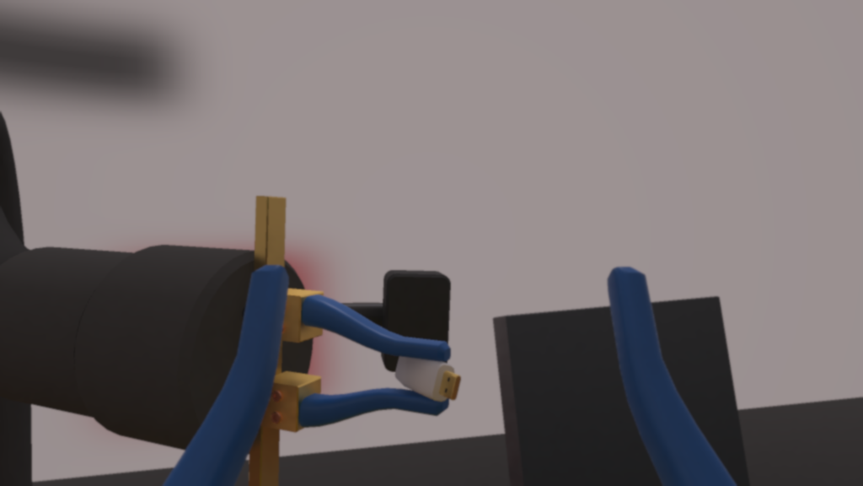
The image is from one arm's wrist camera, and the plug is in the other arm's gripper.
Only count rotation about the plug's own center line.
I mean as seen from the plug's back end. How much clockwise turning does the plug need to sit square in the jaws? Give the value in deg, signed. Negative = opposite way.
15
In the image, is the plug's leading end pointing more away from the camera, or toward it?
Toward
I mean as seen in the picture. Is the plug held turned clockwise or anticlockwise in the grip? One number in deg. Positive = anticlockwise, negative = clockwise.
-15
